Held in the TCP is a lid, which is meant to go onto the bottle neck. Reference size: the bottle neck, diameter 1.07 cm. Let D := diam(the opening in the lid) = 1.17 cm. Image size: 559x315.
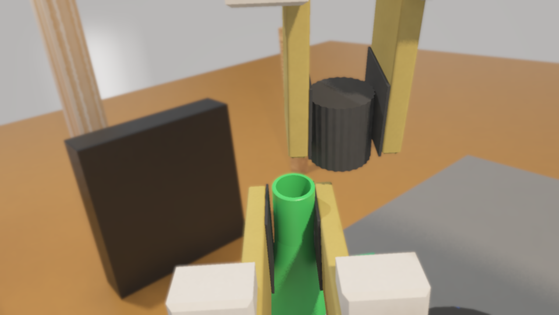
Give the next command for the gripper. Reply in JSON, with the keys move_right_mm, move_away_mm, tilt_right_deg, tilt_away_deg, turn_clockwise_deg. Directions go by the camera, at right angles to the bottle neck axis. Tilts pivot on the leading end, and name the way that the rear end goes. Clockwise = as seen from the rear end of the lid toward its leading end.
{"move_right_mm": -11.4, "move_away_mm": -12.3, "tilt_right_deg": 2, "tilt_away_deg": 0, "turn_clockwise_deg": 0}

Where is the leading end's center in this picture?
(339,153)

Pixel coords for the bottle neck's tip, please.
(293,186)

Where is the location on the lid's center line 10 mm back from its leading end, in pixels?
(339,120)

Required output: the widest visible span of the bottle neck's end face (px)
43

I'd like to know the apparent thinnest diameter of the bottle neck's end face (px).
27

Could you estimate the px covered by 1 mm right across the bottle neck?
4.1

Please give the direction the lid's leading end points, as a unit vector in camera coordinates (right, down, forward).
[0.06, 0.81, 0.59]

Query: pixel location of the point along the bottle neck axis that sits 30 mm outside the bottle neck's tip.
(292,74)

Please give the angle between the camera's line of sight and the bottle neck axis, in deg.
50

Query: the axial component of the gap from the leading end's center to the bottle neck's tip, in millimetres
1.6

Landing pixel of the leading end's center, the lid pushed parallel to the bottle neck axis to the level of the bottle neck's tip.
(338,158)
